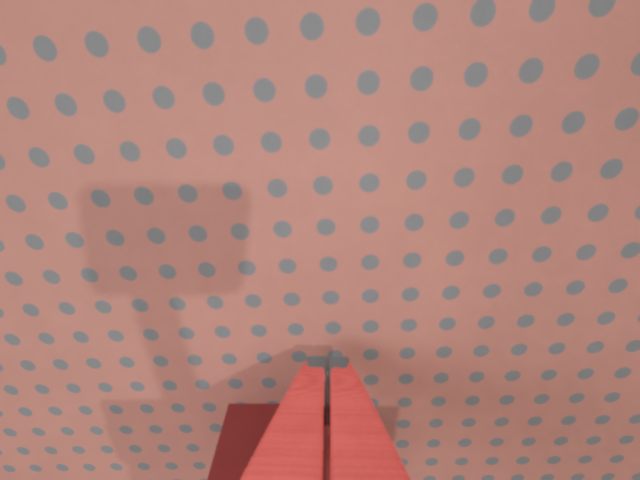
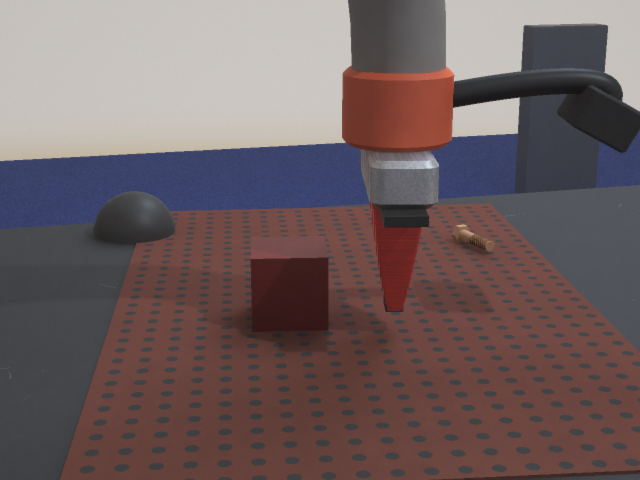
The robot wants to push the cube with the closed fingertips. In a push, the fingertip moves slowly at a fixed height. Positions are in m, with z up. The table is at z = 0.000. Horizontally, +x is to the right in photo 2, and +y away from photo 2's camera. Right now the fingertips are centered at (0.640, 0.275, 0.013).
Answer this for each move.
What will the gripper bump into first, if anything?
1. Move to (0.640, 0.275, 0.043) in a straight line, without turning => Nothing
